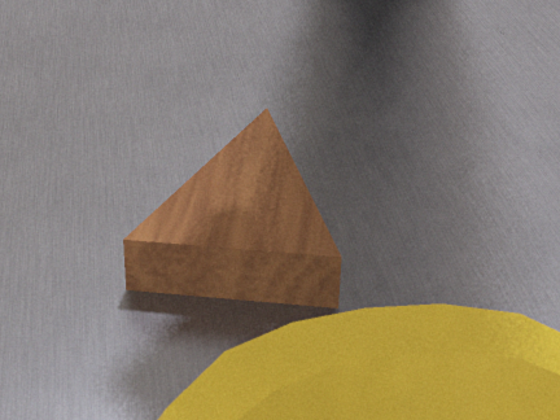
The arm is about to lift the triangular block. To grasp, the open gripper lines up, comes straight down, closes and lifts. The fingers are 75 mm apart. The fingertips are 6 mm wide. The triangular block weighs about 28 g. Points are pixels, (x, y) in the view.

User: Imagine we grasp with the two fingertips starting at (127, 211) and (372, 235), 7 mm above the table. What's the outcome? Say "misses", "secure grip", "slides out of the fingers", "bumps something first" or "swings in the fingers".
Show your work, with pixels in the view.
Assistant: Way in: clear.
The fingers overlap it by 10 mm from their tips.
Width at the pads: 42 mm
Once gripped, the pads press on it about 20° from head-on.
Weight: about 28 g
Center of mass: (244, 218), 0 mm horizontally from the middle of where it's gripped
The pads can hold that.
Answer: secure grip
